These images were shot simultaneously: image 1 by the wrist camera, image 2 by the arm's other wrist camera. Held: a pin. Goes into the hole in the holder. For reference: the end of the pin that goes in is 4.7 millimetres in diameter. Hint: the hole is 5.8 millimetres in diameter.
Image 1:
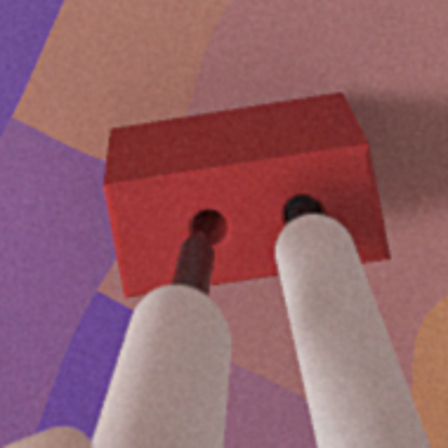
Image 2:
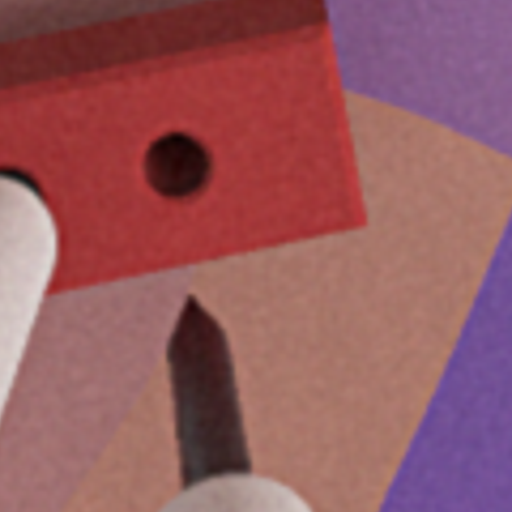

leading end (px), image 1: [201, 233]
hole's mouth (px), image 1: [210, 229]
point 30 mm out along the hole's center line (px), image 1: [223, 358]
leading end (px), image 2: [190, 298]
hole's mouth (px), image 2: [174, 167]
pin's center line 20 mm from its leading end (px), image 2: [213, 453]
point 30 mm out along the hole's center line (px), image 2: [151, 300]
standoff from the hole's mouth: 0.0132 m
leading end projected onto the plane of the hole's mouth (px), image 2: [197, 240]
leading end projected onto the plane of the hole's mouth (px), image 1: [197, 188]
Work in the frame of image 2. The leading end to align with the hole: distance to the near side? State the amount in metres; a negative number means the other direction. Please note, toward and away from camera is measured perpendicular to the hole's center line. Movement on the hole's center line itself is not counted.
0.0060
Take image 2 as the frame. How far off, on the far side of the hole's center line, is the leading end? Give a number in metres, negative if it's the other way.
0.0060
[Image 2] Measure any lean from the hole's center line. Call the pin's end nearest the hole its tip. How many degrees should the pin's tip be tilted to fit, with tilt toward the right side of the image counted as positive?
8°
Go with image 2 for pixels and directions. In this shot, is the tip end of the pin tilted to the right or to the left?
It's tilted to the left.
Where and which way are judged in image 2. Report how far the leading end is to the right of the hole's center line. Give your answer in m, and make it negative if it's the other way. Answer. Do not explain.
0.0029
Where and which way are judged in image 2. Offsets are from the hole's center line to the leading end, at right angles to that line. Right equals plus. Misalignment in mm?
2.9 mm
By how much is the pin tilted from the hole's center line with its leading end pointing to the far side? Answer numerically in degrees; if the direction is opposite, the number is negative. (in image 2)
-7
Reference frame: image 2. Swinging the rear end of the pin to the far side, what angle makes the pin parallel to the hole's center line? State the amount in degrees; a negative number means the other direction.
-7
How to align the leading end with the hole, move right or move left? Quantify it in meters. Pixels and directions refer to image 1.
right, 0.0014 m
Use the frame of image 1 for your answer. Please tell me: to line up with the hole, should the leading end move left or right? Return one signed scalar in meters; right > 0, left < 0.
0.0014
